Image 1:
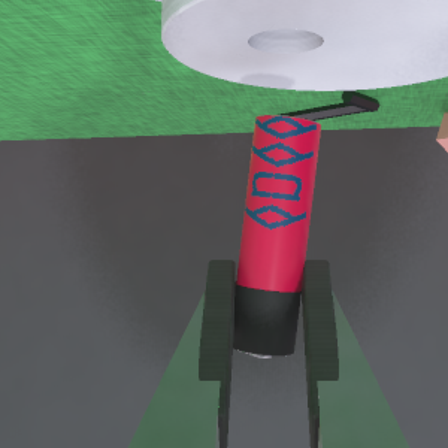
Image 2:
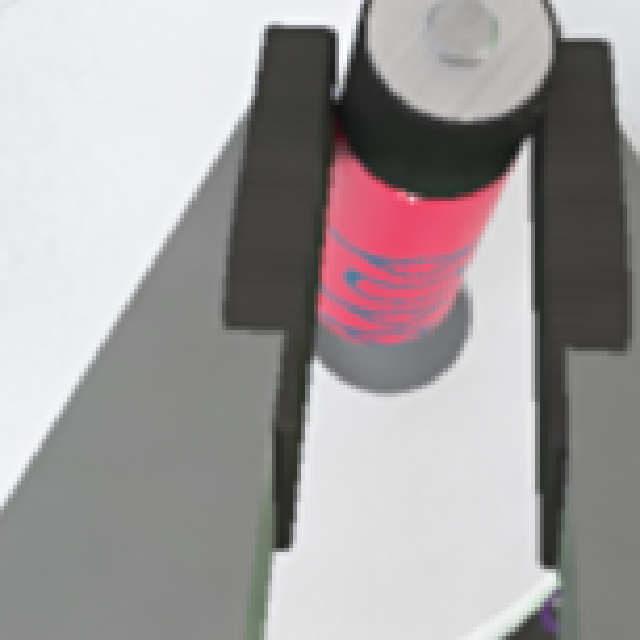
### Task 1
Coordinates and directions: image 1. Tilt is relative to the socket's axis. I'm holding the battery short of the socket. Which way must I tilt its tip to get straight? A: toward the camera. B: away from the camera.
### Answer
B

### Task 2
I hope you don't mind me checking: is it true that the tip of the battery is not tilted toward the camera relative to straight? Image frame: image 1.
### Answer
No

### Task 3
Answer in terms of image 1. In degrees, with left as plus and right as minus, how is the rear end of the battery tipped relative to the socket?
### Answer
+7°

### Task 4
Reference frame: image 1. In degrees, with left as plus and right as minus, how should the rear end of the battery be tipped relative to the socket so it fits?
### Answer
-7°
